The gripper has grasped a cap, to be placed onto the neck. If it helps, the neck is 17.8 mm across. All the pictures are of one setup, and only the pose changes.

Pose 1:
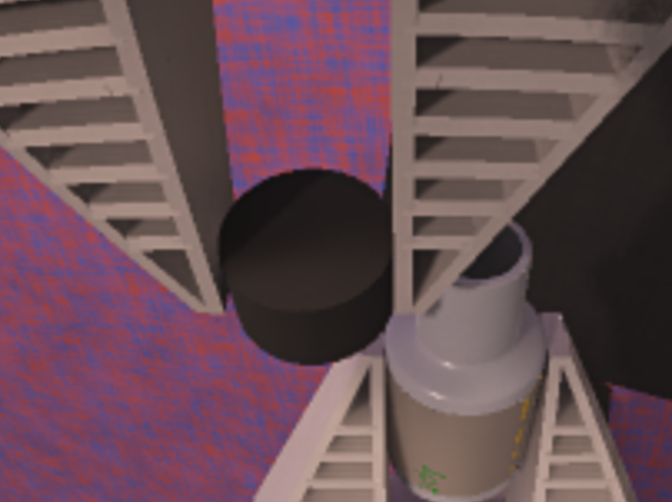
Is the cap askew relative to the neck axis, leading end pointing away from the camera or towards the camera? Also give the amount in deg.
Away, 9°
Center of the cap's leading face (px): [315, 295]

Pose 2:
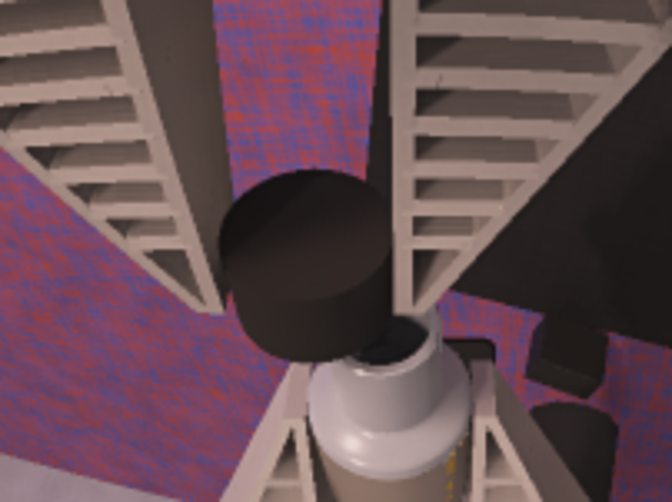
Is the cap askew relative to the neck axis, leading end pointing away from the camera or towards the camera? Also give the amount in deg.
Towards, 2°
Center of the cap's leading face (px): [316, 297]

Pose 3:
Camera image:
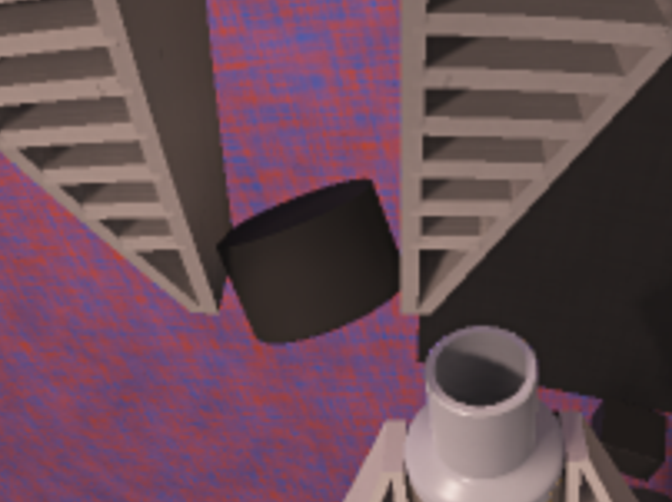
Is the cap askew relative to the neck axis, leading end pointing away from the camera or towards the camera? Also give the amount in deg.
Towards, 28°
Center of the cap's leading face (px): [330, 304]
